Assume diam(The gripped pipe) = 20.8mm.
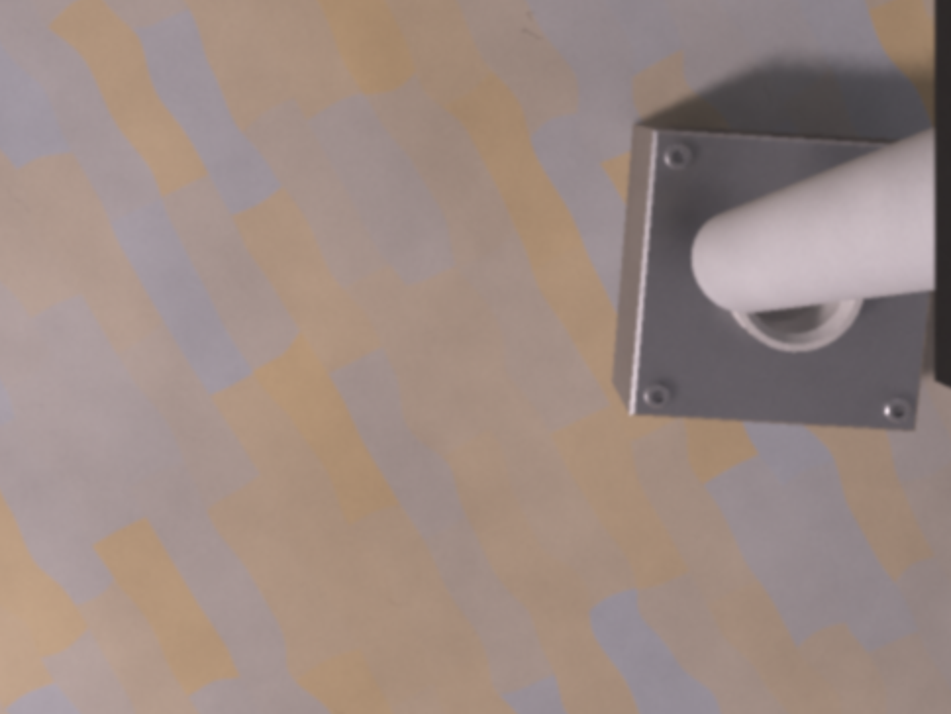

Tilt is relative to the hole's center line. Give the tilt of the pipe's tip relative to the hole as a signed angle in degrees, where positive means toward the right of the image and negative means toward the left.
-5°
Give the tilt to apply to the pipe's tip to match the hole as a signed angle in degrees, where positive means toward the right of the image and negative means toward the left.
+5°
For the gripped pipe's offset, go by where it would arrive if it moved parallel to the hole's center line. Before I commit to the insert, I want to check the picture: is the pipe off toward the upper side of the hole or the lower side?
It's off toward the upper side in the picture.
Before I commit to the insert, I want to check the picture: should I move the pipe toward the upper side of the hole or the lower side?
Move it toward the lower side in the picture.
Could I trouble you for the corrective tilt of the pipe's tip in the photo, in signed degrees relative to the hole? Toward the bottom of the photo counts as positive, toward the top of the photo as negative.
-18°
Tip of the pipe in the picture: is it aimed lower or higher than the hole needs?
lower
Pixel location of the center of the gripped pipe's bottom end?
[741, 261]
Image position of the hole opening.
[798, 287]
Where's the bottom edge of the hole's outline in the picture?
[796, 336]
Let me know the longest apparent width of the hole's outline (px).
101 px
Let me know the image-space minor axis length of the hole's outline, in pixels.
96 px
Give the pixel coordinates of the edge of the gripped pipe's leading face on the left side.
[691, 260]
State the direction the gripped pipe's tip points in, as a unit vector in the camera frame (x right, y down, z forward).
[-0.09, 0.20, 0.98]
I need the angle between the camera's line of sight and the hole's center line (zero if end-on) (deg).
24 degrees
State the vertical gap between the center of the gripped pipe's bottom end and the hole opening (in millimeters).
14.3 mm
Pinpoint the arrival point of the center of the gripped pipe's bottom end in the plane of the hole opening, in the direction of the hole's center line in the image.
[721, 247]
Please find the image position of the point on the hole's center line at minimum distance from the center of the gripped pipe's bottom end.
[825, 303]
